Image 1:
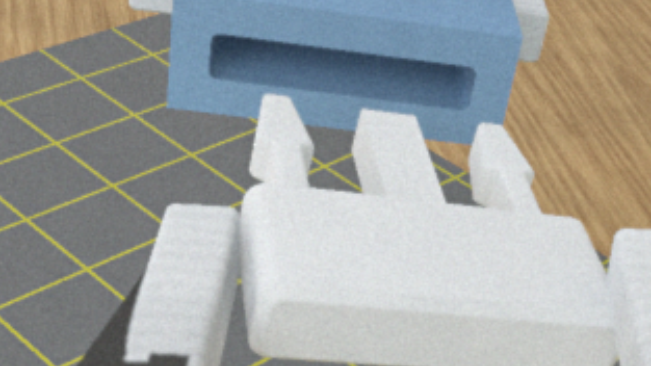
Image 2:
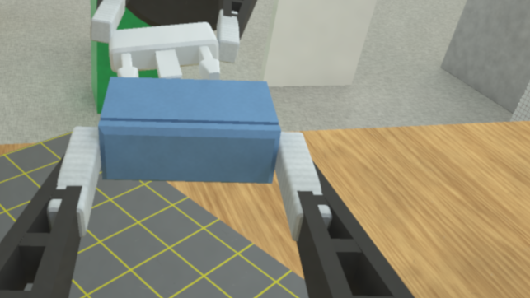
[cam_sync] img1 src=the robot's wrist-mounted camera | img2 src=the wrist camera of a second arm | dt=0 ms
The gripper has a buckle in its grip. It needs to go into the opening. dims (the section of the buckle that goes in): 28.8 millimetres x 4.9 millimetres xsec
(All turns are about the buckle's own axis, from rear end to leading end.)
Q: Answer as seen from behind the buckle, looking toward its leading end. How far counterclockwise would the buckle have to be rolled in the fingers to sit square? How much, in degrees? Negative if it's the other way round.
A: 10.8

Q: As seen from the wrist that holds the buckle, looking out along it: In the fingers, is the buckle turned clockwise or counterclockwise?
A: clockwise

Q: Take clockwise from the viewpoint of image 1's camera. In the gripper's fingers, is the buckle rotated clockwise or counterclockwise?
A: clockwise
